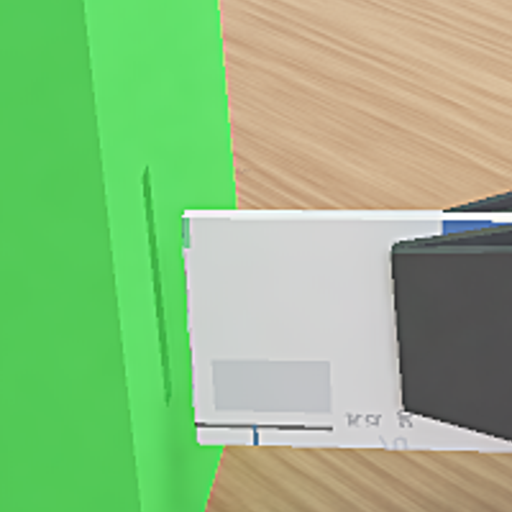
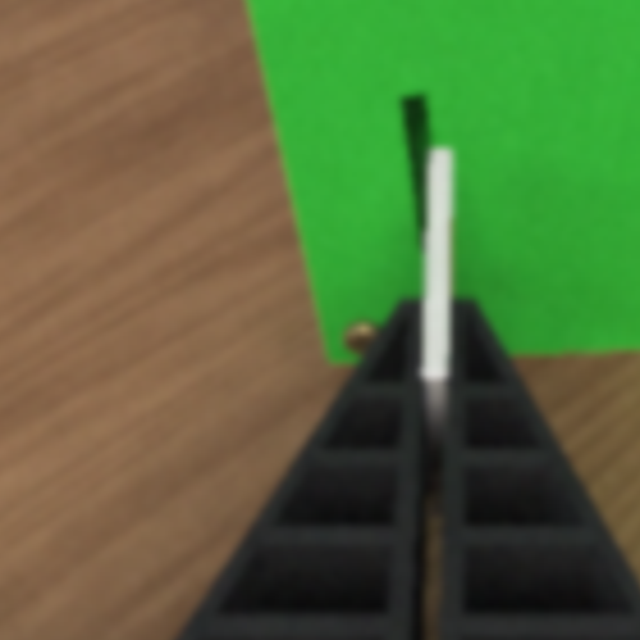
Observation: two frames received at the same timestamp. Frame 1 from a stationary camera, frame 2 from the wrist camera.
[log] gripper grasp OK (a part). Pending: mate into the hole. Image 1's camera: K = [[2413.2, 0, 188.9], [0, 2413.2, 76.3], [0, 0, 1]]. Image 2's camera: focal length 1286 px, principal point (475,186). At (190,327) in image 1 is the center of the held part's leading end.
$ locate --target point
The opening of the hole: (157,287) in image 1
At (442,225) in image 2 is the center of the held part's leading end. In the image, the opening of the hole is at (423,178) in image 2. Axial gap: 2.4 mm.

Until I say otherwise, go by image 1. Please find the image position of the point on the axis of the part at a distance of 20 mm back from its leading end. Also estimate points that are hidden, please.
(395,331)

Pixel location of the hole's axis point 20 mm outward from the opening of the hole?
(364,288)

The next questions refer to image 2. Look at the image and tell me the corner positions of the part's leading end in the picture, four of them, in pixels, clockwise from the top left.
(431,148), (450,148), (452,294), (435,294)

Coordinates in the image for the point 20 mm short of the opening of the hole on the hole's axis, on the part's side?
(418,305)

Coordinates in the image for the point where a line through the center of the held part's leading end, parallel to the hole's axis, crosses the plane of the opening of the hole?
(443,211)

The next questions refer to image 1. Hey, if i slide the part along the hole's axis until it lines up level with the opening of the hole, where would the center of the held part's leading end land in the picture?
(165,327)

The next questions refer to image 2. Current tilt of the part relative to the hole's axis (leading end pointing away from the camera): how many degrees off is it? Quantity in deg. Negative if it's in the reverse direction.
-1

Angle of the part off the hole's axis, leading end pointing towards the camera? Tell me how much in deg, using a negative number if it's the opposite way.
1

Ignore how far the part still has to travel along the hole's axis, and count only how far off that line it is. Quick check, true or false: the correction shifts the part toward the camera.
True

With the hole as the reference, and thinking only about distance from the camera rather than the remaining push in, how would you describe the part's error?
Further from the camera than the target

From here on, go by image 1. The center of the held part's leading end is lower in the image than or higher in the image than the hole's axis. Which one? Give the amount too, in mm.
lower, 3.8 mm

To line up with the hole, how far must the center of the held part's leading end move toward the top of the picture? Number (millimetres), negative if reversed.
3.8

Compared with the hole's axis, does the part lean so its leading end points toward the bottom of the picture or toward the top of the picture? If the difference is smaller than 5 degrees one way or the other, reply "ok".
ok

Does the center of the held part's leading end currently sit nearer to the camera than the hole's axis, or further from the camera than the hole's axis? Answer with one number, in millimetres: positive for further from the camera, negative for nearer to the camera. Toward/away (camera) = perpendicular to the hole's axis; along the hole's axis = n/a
4.1

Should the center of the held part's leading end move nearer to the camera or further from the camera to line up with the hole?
nearer
